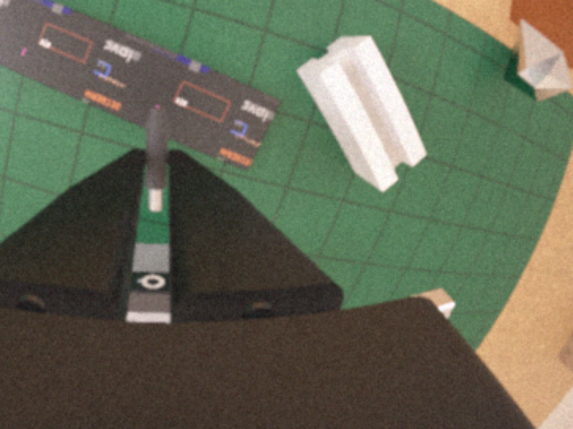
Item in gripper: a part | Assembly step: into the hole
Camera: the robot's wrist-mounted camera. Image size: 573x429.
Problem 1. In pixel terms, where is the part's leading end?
(155, 209)

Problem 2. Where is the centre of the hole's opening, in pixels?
(152, 281)

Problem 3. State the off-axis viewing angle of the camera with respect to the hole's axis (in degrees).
54.8 degrees

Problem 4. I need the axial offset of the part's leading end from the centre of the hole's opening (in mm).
38 mm

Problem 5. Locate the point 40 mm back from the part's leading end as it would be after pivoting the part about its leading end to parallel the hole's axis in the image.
(156, 117)

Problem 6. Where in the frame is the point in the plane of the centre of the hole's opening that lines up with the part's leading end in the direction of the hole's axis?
(154, 281)

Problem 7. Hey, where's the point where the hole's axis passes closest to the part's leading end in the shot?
(153, 209)

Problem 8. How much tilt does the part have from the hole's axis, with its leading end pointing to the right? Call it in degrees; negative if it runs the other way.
-0.4

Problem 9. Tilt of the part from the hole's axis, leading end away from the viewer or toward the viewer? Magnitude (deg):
away, 1.2 degrees

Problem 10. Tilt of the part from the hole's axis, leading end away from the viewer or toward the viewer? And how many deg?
away, 1.2 degrees
